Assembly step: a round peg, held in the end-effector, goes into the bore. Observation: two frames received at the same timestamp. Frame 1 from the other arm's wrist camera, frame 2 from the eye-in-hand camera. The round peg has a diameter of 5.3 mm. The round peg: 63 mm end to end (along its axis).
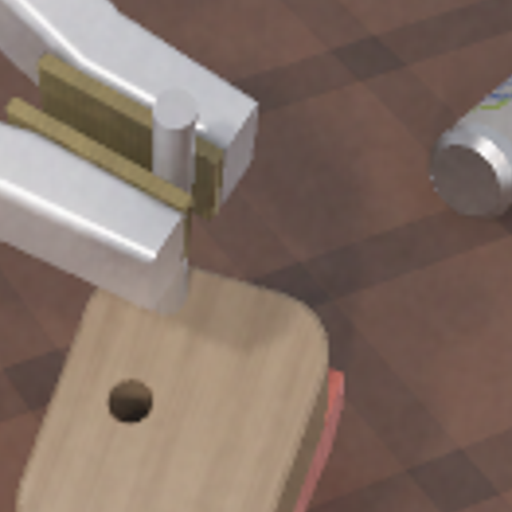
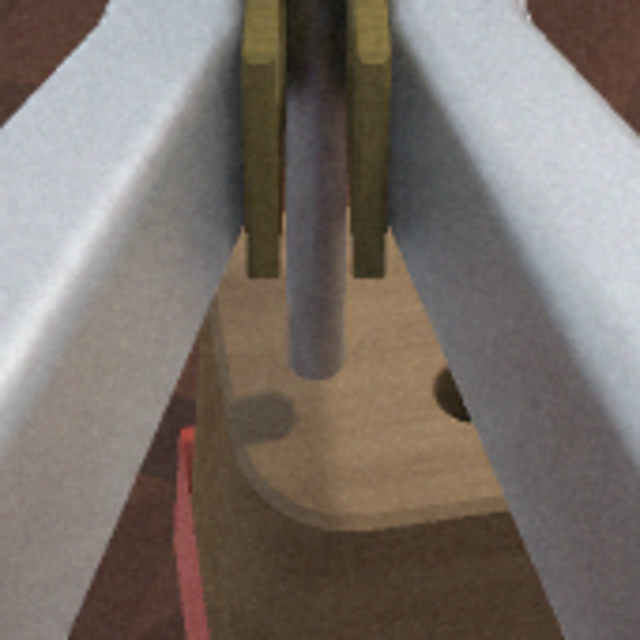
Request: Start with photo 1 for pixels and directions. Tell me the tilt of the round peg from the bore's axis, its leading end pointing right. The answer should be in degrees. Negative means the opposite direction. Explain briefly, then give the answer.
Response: Leading end at [167, 299]
50 mm back along its center line: [173, 156]
If it were straight, that would be at [136, 173]
The difference has a component of 40.4 px right
At about 8.04 px/mm, that's 40.4 / 8.04 = 5.0 mm
Its rear end leans asin(5.0 / 50) = 6° that way, so its leading end points left
=> -6

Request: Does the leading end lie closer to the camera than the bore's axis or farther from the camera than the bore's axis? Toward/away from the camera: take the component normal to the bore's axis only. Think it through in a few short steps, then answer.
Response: Photo 1: leading end at [167, 299], bore at [130, 401]
Photo 2: leading end at [316, 358], bore at [469, 390]
Let g be the gap along the axis, d the offset away from photo 1's camera, and s the offset to the right in photo 1
s ≈ 10.0 mm
In photo 1 it looks 12.5 mm out along the axis: 0.28 g + 0.96 d - 0.06 s = 12.5
In photo 2 it looks -0.9 mm out along the axis: 0.66 g - 0.67 d + 0.34 s = -0.9
Solving: g = 5.7 mm, d = 12.0 mm
=> Farther

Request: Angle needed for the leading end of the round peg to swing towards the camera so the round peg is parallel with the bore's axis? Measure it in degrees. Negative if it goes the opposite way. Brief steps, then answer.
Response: Leading end at [167, 299]
50 mm back along its center line: [173, 156]
If it were straight, that would be at [136, 173]
The difference has a component of 5.3 px farther from the camera
At about 7.39 px/mm, that's 5.3 / 7.39 = 0.7 mm
Its rear end leans asin(0.7 / 50) = 1° that way, so its leading end points closer to the camera
=> -1

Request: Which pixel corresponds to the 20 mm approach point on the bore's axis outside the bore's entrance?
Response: [116, 364]

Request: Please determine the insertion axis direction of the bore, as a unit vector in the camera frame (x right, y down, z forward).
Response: [0.21, 0.16, 0.96]

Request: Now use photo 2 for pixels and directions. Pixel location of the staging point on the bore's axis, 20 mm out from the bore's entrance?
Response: [499, 236]

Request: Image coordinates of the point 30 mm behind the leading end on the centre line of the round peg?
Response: [316, 89]

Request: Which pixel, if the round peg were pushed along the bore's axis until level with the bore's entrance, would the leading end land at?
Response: [311, 401]

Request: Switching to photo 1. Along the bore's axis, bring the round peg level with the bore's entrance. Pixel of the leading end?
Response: [170, 310]
